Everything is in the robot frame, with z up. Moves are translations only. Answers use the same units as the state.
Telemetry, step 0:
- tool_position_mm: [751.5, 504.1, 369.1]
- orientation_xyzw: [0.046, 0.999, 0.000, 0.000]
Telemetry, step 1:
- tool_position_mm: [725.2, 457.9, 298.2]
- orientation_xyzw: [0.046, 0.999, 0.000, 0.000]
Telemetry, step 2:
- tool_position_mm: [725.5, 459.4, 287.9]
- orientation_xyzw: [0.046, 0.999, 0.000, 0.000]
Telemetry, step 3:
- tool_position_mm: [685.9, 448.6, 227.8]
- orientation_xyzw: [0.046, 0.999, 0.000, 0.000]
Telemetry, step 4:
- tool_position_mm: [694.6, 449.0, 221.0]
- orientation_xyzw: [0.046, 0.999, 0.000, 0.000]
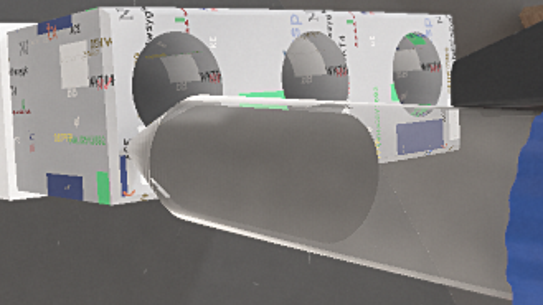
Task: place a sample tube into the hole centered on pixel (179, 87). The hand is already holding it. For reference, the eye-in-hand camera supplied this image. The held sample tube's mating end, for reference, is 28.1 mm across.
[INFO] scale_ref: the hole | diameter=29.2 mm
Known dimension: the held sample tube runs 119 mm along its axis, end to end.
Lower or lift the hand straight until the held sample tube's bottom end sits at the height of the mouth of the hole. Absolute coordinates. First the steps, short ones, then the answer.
Now at [694.6, 449.0, 221.0]
Move by [0.0, 0.0, -1.9]
x: 694.6 + 0.0 = 694.6
y: 449.0 + 0.0 = 449.0
z: 221.0 - 1.9 = 219.1
Answer: [694.6, 449.0, 219.1]
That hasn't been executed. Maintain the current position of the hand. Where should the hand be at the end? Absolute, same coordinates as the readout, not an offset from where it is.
[694.6, 449.0, 221.0]
